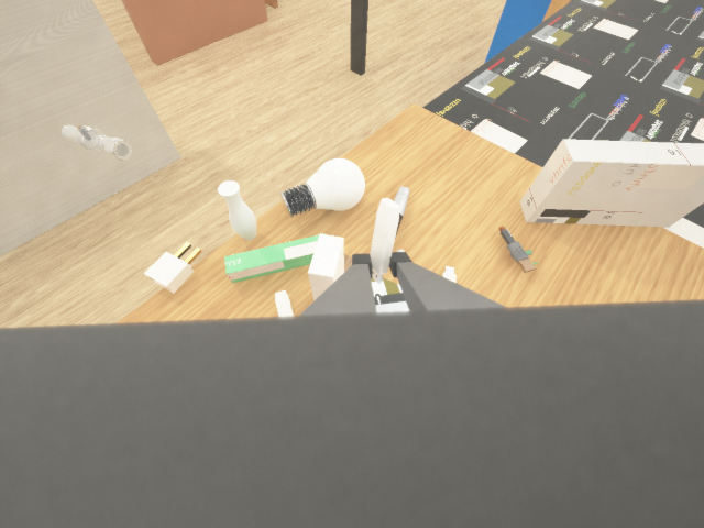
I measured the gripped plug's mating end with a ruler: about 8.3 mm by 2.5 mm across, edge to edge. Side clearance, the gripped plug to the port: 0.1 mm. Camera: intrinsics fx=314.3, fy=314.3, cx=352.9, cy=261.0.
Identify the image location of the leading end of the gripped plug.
(375, 279)
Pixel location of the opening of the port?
(378, 298)
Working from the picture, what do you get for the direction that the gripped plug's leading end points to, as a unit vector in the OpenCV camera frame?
[-0.11, 0.82, 0.56]
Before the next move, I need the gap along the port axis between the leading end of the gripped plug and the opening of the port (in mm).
8 mm
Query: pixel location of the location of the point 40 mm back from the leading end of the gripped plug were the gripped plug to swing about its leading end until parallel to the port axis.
(374, 206)
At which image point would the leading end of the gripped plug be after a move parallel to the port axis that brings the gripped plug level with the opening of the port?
(376, 291)
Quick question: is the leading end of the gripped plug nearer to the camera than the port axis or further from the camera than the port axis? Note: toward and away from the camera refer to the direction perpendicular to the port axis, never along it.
Further
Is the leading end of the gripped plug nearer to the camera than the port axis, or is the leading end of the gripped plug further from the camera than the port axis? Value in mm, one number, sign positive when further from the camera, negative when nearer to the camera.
6
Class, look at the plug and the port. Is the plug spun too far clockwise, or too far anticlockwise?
anticlockwise
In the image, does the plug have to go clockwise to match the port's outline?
Yes.
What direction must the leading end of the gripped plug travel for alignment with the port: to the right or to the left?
Right
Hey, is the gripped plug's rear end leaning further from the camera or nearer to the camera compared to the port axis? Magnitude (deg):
Further, 2 degrees
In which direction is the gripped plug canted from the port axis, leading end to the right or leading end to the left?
Left
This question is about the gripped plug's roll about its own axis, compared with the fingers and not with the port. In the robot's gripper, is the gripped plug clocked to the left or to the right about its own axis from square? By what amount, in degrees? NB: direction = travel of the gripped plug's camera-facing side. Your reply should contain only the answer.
Right, 28 degrees
